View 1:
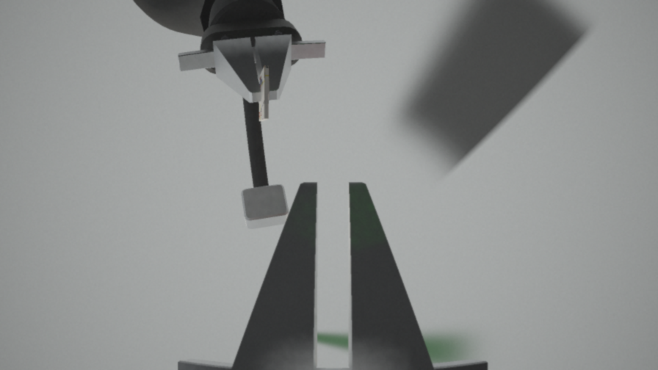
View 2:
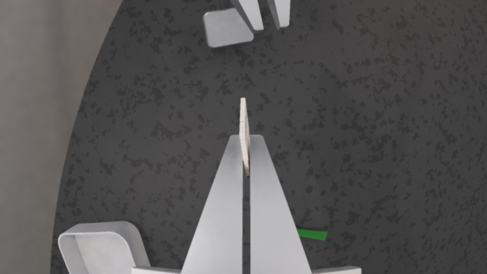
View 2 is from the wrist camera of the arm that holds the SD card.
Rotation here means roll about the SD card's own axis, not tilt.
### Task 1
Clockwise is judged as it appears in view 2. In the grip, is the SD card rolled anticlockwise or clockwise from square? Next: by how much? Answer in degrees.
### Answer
6 degrees anticlockwise
